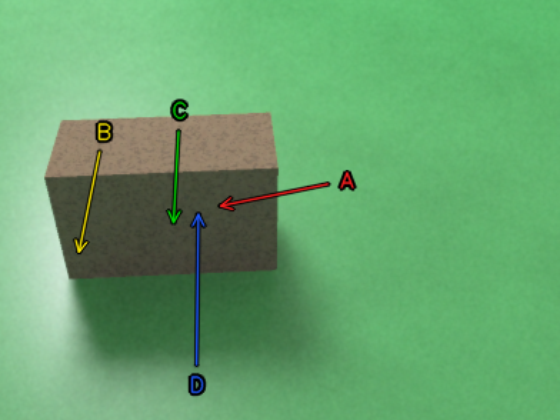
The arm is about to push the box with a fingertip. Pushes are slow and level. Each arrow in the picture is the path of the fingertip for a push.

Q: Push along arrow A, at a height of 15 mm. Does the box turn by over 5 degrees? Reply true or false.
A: false
